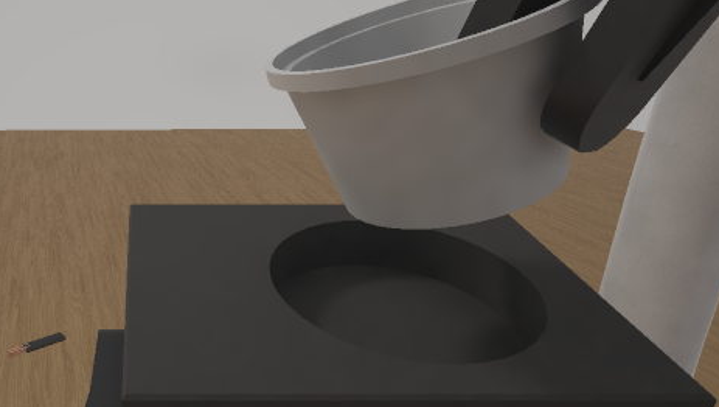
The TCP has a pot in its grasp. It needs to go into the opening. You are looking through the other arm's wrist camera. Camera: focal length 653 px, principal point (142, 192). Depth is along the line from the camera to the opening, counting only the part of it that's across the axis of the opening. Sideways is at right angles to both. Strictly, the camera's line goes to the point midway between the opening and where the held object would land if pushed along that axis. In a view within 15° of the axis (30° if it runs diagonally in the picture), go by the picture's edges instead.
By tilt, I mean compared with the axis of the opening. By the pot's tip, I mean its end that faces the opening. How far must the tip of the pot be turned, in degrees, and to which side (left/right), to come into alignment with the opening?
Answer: 20 degrees, left

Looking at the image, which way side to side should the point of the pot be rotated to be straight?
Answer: Left

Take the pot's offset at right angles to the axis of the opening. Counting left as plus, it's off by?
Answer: -3 mm

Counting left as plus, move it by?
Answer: 3 mm
